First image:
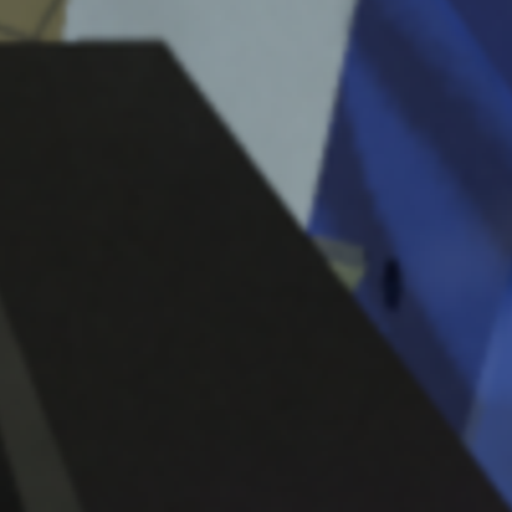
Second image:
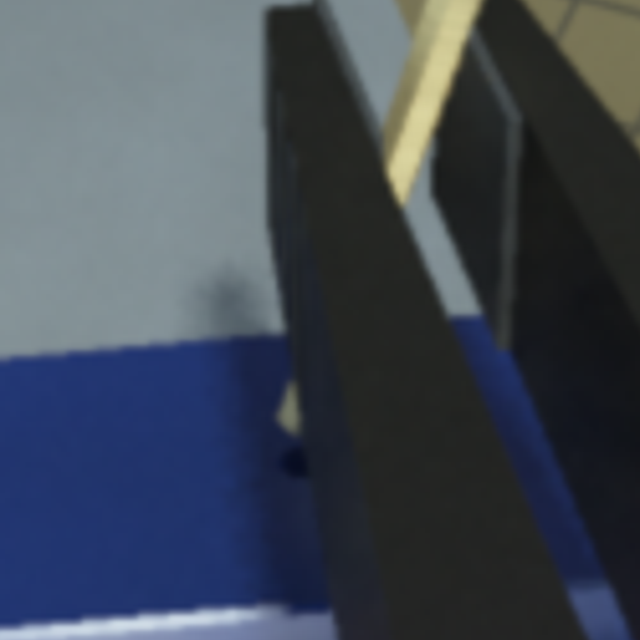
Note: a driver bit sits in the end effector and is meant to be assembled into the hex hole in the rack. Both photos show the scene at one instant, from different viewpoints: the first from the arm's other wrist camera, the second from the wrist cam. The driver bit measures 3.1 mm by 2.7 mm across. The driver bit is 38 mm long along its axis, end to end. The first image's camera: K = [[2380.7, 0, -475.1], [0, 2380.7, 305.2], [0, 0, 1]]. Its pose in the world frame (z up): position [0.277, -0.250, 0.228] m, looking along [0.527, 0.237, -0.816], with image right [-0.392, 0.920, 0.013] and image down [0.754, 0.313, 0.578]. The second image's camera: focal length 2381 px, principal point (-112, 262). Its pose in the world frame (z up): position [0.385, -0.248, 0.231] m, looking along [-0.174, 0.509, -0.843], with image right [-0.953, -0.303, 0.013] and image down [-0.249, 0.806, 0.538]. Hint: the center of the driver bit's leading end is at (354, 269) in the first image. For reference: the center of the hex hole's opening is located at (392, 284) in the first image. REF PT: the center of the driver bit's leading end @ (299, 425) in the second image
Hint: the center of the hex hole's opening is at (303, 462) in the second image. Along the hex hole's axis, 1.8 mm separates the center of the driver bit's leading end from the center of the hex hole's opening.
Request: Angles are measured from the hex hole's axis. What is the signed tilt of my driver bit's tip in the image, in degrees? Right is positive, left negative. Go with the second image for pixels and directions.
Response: -17°
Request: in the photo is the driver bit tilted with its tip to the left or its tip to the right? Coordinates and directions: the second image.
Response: left
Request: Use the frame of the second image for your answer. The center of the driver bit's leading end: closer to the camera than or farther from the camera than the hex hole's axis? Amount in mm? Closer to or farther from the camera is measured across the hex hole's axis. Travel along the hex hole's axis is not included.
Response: Farther, 2 mm
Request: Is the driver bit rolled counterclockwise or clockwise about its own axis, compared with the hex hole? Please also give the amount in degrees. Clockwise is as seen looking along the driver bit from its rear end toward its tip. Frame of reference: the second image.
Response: Hard to tell from this view: somewhere between 6 degrees clockwise and 26 degrees counterclockwise. I'd look again from closer, or from another side.
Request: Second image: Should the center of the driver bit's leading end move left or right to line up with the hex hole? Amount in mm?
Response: 0 mm
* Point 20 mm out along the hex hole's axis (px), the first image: (59, 289)
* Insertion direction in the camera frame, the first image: [1.00, -0.02, 0.01]
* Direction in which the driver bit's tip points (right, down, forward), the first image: [0.96, 0.22, 0.18]
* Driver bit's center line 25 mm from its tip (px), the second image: (422, 89)
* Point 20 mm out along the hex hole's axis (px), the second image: (299, 196)
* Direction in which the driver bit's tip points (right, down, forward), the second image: [-0.19, 0.82, 0.53]
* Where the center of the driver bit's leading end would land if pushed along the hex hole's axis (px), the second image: (300, 447)
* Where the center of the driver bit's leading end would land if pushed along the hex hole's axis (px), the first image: (384, 268)
